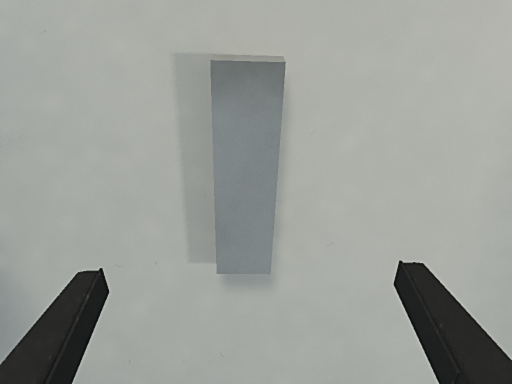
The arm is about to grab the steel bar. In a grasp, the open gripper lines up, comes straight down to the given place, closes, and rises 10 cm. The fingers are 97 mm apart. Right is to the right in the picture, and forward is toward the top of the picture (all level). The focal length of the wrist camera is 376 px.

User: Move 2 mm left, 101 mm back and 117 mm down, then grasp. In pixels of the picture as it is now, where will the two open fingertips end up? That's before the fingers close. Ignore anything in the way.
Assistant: [181, 265] and [312, 261]

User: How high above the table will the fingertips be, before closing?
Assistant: 5 mm

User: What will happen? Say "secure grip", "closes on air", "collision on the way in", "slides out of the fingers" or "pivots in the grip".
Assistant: pivots in the grip

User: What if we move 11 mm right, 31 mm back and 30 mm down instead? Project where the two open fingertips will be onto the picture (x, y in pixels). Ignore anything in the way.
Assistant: [166, 280] and [382, 275]

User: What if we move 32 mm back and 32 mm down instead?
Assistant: [143, 280] and [358, 274]

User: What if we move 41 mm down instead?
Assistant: [136, 210] and [363, 205]

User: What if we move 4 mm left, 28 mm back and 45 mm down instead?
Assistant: [140, 254] and [344, 249]

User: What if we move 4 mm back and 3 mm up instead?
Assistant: [106, 295] and [396, 287]

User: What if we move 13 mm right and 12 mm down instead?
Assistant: [152, 254] and [418, 248]
